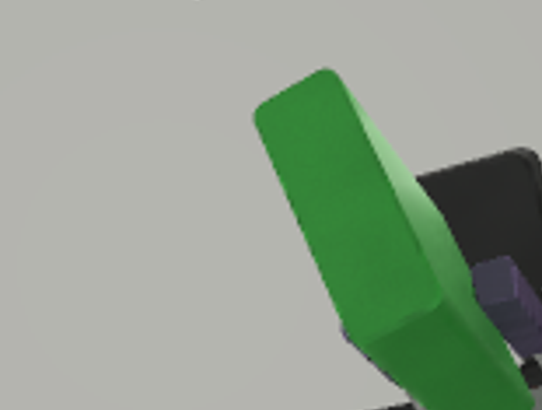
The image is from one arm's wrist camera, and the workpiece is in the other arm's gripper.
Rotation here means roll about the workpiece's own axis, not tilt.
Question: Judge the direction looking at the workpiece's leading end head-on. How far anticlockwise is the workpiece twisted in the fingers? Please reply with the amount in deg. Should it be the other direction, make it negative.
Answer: 14.8
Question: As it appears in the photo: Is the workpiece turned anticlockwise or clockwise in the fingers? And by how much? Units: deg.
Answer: Anticlockwise, 14.8°
